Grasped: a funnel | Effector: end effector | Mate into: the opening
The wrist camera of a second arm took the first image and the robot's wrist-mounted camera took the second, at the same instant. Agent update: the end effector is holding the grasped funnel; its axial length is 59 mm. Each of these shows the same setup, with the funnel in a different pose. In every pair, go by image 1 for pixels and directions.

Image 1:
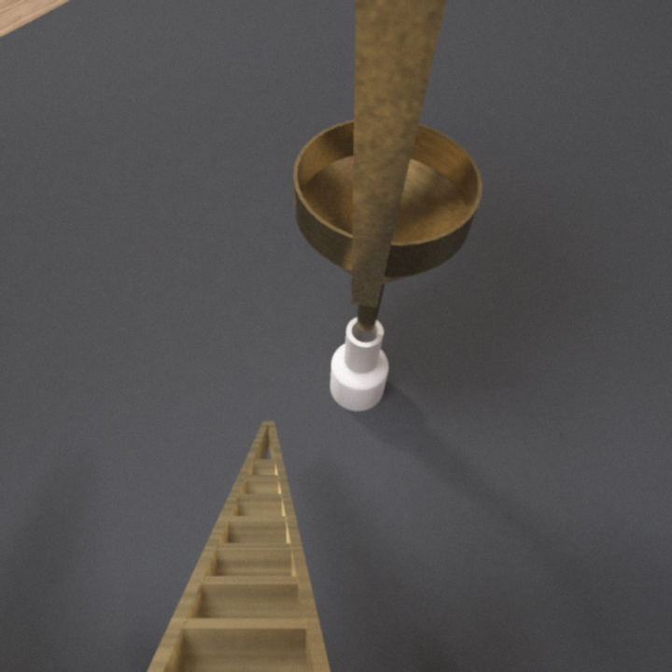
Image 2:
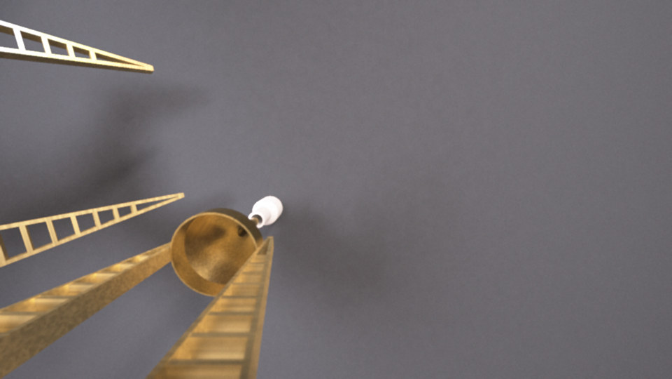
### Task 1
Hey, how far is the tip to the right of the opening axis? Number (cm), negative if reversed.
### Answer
0.00
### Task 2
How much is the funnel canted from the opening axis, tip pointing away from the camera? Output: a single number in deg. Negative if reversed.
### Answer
0
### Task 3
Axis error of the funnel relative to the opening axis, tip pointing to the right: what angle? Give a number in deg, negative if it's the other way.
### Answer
0
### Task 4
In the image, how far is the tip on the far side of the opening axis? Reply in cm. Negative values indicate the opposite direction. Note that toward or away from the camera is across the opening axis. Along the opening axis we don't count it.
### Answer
0.00
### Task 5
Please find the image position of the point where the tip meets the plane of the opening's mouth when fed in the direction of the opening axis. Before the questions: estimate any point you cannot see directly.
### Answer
(365, 331)
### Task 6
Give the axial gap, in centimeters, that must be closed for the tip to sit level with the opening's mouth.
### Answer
0.46 cm

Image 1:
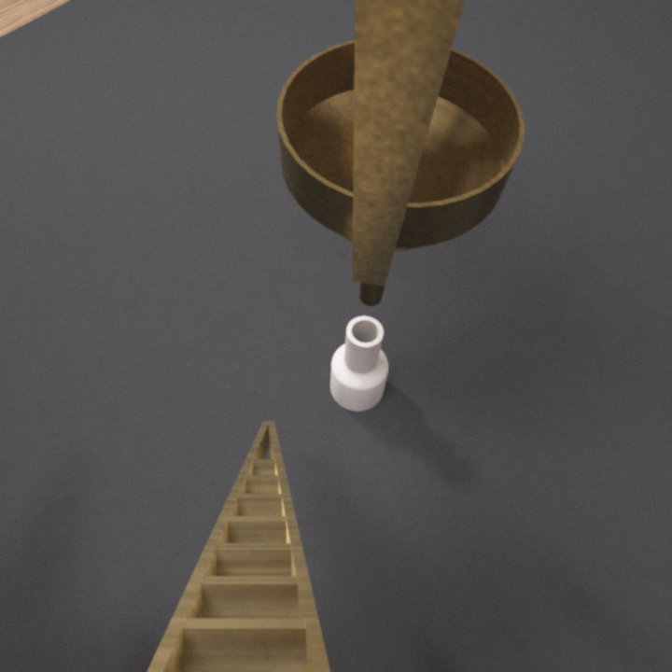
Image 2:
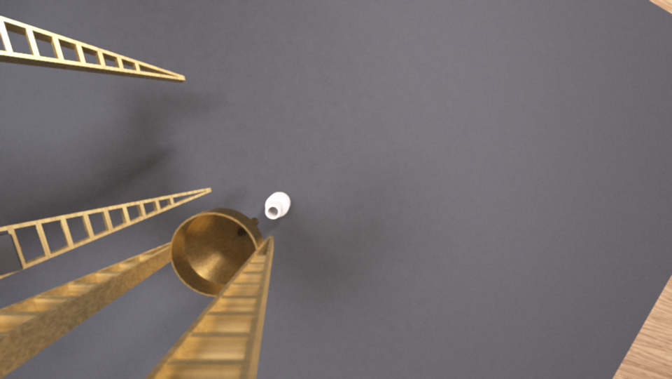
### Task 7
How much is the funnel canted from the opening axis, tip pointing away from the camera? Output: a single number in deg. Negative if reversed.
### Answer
5
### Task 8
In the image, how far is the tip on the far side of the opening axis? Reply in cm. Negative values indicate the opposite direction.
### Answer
-0.80
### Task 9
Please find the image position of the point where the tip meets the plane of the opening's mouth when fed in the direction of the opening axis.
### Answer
(362, 352)
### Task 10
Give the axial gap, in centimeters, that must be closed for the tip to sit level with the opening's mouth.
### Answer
2.90 cm

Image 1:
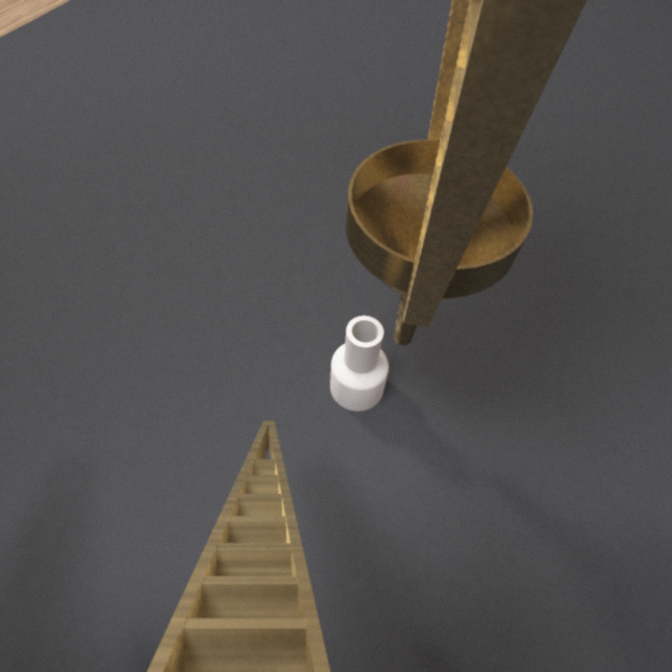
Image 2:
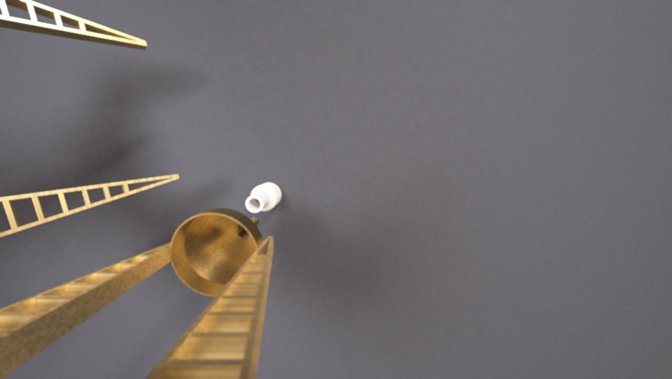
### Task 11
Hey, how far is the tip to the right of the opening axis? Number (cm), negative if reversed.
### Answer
1.23
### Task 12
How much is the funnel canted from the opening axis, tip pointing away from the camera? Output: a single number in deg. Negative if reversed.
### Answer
0
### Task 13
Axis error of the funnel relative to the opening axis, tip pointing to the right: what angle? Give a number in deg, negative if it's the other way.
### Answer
0
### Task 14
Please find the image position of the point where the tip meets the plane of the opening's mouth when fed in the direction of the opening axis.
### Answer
(402, 338)
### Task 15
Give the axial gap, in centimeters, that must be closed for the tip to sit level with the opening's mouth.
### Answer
0.06 cm

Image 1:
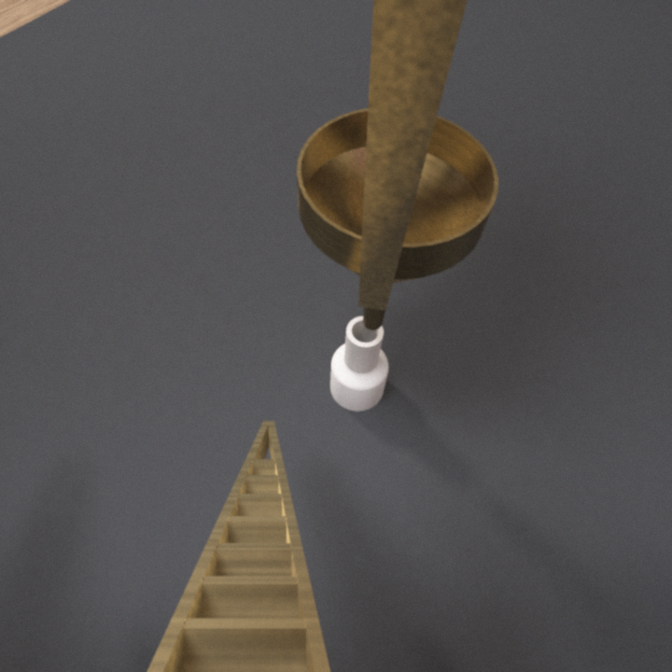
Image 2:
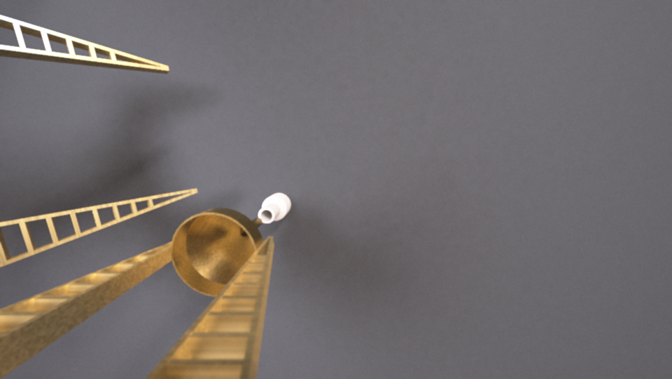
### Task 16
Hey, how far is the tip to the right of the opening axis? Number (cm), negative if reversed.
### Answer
0.19
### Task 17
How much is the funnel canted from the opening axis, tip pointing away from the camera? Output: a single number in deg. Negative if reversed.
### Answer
2
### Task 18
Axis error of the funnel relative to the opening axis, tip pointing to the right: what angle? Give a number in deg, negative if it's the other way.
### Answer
0
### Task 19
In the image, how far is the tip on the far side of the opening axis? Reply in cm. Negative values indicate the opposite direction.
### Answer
-0.29
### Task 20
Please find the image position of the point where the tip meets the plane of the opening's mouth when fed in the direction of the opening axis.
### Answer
(369, 339)
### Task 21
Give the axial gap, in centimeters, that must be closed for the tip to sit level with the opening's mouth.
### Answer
1.01 cm

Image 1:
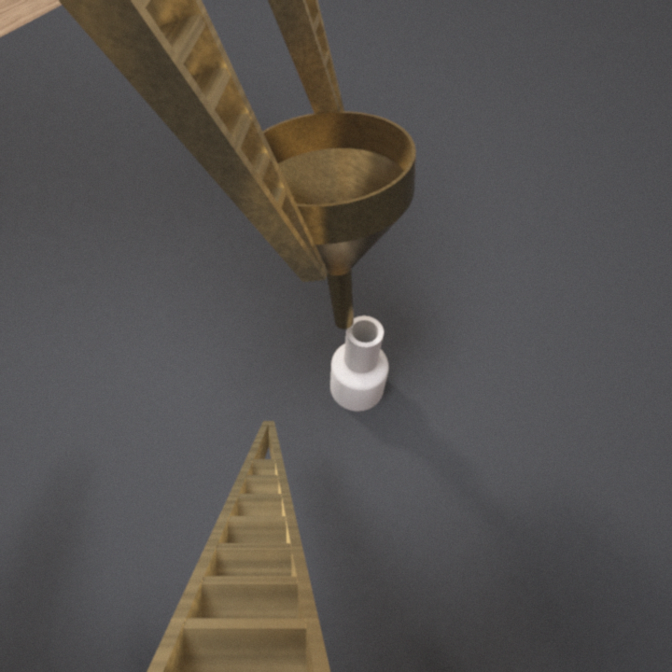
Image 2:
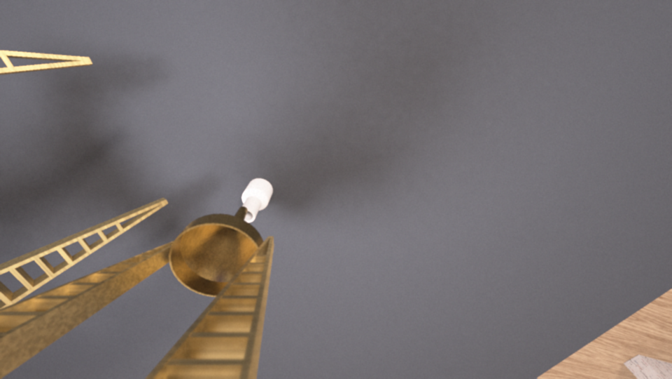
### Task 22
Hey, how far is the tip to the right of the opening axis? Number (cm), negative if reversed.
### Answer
-0.69
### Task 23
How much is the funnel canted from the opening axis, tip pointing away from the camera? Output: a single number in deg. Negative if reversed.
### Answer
-7
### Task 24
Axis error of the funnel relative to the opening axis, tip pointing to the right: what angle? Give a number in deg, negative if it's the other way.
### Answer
8
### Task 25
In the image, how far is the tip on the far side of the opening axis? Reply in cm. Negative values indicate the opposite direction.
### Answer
0.02
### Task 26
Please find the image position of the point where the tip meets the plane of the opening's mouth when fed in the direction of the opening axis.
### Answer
(343, 328)
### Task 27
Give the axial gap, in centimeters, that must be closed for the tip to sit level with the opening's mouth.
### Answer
0.35 cm
